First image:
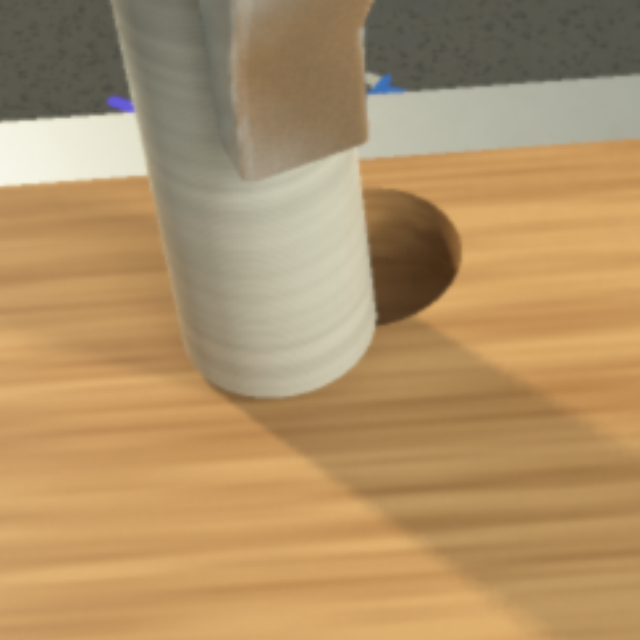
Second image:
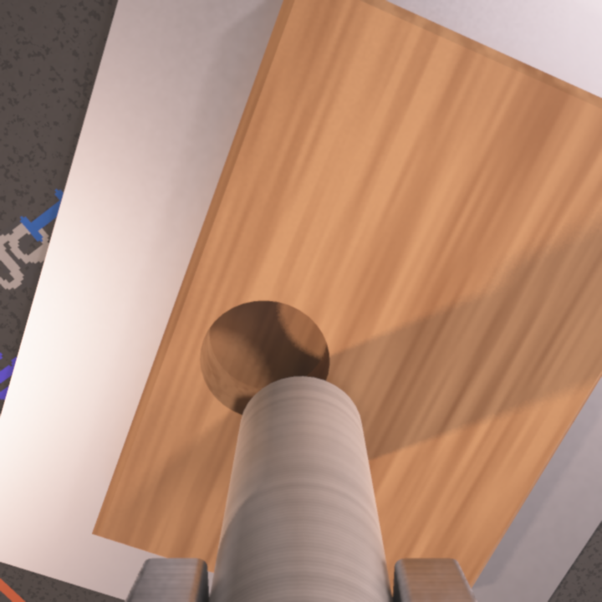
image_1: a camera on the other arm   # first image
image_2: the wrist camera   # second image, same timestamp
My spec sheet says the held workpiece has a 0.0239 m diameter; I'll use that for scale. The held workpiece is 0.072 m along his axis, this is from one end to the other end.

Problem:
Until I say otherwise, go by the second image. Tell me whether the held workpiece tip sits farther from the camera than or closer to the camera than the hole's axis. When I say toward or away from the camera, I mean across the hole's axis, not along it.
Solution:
Farther
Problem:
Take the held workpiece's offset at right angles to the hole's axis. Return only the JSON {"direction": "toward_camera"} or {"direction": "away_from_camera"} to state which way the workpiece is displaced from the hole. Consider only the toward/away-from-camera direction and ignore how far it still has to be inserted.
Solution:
{"direction": "away_from_camera"}
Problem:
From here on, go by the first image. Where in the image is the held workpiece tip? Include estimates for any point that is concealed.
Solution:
(279, 322)
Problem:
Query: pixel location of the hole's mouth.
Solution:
(365, 255)
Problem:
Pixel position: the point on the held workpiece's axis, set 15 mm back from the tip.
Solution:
(265, 237)
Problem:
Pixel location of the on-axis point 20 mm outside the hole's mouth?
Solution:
(351, 140)
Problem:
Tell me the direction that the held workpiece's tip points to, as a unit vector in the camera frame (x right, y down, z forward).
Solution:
[0.07, 0.73, 0.68]
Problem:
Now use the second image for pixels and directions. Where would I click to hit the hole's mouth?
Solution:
(264, 361)
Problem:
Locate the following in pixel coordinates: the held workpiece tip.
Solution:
(301, 431)
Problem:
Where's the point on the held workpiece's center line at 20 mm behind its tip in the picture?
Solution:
(301, 494)
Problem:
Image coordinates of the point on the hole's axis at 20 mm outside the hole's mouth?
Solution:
(258, 413)
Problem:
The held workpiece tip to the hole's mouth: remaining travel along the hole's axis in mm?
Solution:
1 mm
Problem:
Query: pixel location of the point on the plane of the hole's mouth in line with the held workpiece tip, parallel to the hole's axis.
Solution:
(301, 428)
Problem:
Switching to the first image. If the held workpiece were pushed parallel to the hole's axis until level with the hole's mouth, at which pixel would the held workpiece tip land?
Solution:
(280, 330)
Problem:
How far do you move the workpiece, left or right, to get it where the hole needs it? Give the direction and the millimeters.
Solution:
12 mm right
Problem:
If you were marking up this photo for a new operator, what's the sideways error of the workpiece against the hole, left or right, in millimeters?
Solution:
Left, 12 mm
